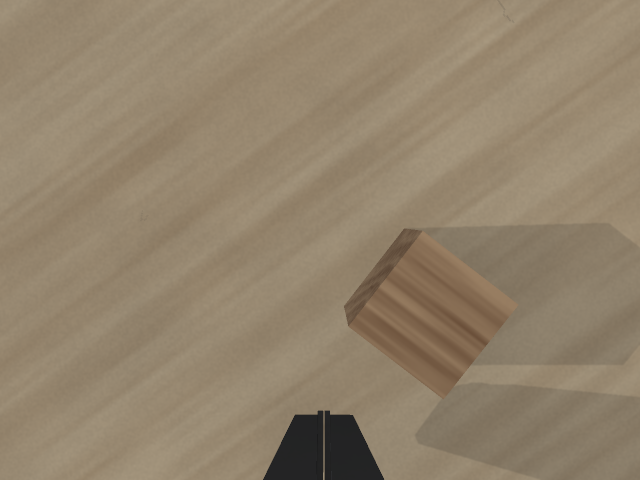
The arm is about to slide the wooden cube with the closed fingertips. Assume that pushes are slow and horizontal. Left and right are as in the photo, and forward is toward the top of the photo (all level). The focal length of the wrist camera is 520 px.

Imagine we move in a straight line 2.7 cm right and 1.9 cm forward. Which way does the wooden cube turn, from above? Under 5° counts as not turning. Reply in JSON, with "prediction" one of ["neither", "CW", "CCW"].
{"prediction": "CCW"}

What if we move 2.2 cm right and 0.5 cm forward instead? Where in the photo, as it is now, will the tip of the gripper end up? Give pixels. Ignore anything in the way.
(442, 412)

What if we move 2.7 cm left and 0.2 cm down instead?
(180, 433)
